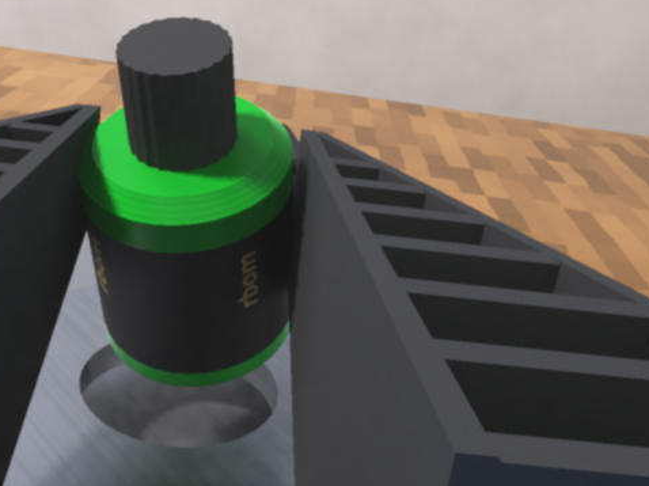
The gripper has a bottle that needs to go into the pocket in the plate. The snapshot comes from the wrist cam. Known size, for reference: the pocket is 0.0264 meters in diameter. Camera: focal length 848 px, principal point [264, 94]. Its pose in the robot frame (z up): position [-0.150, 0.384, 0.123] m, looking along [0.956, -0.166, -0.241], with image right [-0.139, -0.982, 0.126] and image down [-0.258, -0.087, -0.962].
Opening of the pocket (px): [180, 382]
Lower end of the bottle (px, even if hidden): [201, 319]
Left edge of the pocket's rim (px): [81, 372]
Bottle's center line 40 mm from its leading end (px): [175, 54]
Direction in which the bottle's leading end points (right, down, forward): [0.03, 0.84, 0.55]
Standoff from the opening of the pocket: 0.99 cm
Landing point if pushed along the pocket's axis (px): [193, 385]
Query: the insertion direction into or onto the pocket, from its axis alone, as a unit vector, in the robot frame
[0.00, 0.00, -1.00]
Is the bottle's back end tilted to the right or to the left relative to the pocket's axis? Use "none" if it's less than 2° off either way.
Left
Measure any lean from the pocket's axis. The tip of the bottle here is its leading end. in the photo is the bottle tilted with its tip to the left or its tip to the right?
right
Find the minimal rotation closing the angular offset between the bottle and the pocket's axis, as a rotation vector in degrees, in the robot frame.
[11, 18, 0]
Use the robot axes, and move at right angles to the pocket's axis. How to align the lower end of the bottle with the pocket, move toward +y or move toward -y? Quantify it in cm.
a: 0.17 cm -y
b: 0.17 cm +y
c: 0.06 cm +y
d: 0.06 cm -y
b
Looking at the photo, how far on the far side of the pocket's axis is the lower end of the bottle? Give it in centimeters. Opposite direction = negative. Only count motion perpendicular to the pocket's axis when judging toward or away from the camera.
-0.05
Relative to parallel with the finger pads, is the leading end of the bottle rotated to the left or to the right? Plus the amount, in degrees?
Right, 9°
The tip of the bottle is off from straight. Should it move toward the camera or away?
toward
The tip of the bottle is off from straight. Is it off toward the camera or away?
away
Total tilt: 21°
